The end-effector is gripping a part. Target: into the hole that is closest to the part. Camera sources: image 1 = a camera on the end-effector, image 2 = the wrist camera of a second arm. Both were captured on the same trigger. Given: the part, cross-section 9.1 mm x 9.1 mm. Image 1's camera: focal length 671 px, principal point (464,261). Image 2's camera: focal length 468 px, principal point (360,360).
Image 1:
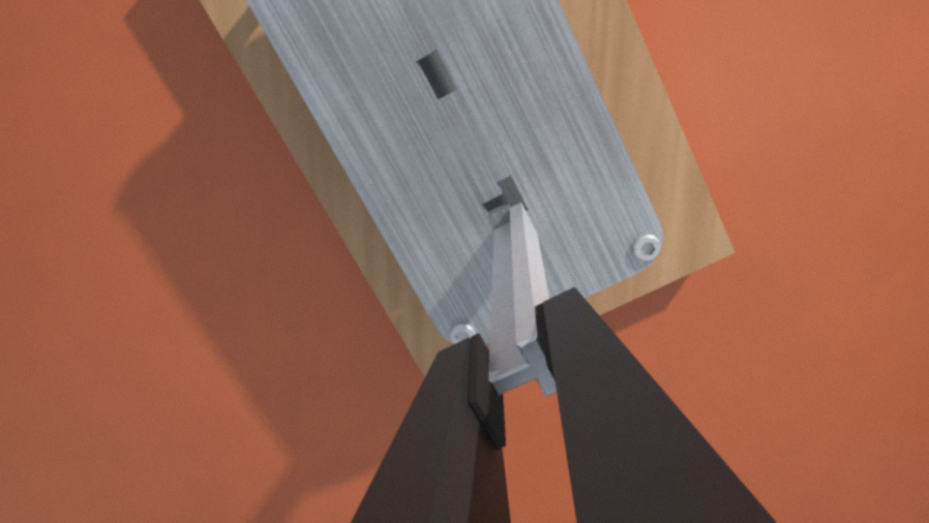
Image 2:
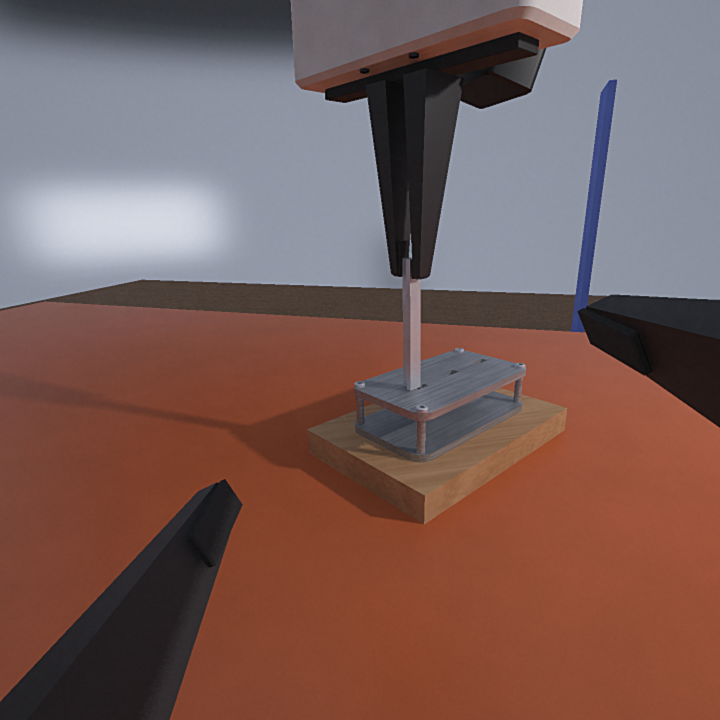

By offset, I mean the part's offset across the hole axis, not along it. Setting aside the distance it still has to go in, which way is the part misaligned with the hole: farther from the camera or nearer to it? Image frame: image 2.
Nearer

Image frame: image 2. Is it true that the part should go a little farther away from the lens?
Yes

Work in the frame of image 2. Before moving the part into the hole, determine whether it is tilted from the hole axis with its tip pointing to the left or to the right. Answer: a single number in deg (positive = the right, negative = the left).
0.9

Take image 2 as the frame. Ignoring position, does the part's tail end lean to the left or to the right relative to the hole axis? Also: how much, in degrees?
Left, 0.9 deg

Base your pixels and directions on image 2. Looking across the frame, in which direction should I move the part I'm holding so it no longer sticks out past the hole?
To the right.

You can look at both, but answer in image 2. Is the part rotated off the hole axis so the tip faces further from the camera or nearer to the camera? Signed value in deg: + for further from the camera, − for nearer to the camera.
-0.8

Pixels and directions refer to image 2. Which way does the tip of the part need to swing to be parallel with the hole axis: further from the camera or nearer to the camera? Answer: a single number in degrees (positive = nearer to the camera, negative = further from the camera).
-0.8
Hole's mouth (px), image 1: (502,201)
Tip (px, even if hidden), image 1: (512,225)
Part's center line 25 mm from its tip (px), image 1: (514,255)
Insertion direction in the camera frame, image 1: [0.03, -0.30, 0.95]
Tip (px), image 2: (410,387)
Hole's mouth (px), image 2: (417,385)
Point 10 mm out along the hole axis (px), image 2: (417,370)
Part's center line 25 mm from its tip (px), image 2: (409,349)
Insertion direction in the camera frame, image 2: [0.02, 0.95, 0.31]
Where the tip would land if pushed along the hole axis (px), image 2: (410,387)
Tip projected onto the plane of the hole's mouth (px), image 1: (512,225)
